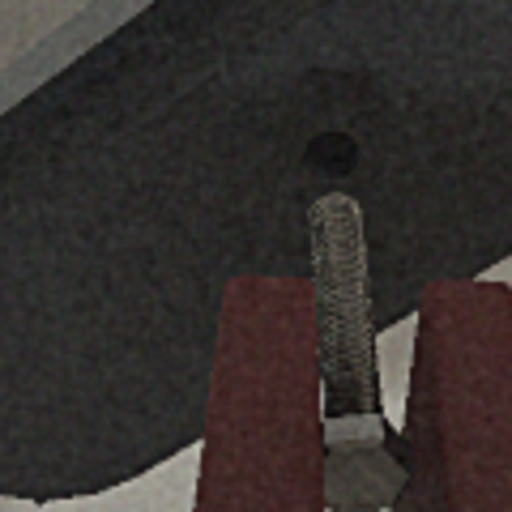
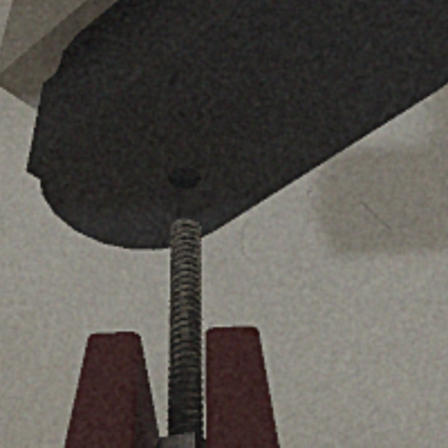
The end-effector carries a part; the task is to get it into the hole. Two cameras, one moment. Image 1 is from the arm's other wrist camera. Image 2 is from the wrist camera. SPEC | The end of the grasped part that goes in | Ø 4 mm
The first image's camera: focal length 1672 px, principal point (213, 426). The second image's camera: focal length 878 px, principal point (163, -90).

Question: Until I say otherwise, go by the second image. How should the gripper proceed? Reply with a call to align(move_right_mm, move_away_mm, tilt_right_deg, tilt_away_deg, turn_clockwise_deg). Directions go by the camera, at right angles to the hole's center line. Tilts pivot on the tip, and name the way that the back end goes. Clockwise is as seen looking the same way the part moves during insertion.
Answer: align(-0.2, 0.1, 0, 0, 0)
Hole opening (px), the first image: (332, 156)
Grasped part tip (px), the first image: (334, 213)
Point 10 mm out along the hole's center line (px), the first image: (338, 227)
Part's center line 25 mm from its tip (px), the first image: (354, 429)
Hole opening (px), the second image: (184, 178)
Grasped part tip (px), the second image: (185, 227)
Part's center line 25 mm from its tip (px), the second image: (185, 427)
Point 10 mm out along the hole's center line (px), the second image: (184, 240)
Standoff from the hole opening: 8 mm
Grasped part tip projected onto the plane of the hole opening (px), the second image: (185, 177)
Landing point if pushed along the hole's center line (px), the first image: (329, 157)
